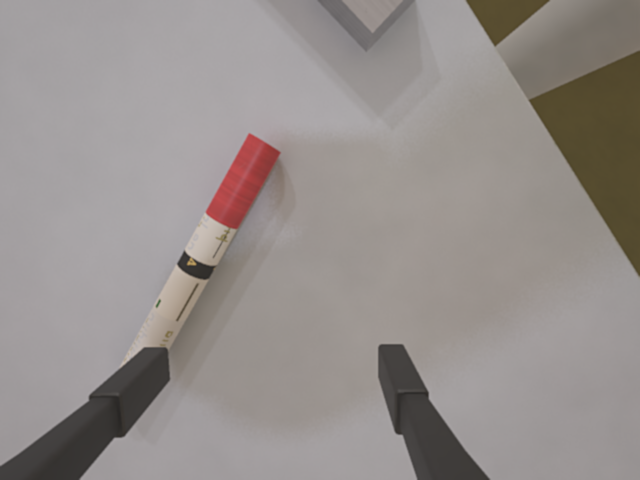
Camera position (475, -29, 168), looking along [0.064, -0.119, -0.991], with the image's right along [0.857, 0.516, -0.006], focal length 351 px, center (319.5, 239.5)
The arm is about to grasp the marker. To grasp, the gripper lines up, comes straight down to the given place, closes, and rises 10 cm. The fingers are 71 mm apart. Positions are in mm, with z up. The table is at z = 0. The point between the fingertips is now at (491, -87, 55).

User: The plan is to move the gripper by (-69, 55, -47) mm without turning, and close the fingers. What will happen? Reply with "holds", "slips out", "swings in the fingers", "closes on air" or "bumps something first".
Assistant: slips out

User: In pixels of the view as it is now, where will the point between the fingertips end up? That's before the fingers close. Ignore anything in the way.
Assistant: (216, 134)

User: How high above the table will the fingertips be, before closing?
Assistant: 8 mm

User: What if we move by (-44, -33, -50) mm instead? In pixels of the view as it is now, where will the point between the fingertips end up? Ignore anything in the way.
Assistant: (175, 324)

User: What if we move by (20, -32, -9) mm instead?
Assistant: (280, 445)

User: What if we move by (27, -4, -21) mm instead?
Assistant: (333, 377)
